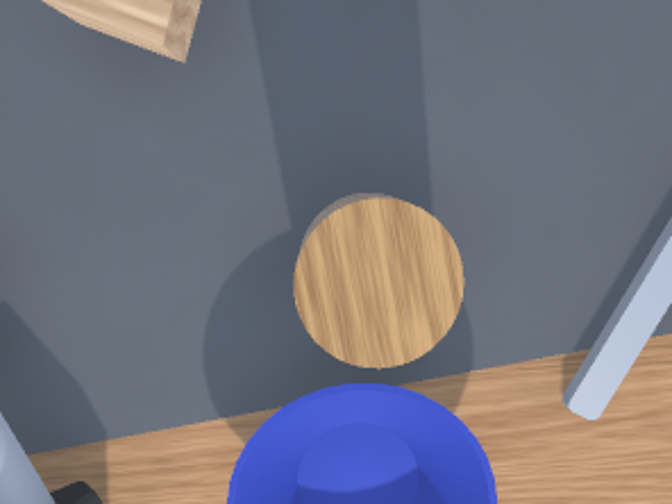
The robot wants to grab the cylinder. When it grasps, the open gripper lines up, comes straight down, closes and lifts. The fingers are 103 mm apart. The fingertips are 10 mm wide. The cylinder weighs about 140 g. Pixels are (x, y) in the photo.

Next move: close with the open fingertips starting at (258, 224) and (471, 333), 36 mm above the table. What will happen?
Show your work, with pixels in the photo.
Way in: clear.
The fingers overlap it by 33 mm from their tips.
Width at the pads: 64 mm
Once gripped, the pads press on it head-on.
Weight: about 140 g
Center of mass: (372, 273), 4 mm horizontally from the middle of where it's gripped
The pads can hold that.
Answer: It's held firmly, and lifts cleanly.
